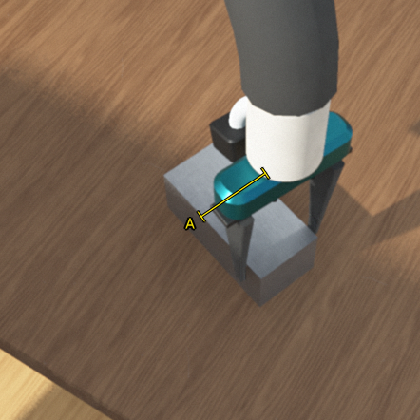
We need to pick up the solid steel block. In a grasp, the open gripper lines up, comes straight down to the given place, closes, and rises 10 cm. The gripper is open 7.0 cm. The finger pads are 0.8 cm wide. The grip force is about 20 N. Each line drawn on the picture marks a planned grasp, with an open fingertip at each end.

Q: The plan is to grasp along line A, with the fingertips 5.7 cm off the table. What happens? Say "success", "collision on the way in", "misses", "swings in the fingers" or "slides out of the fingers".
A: misses
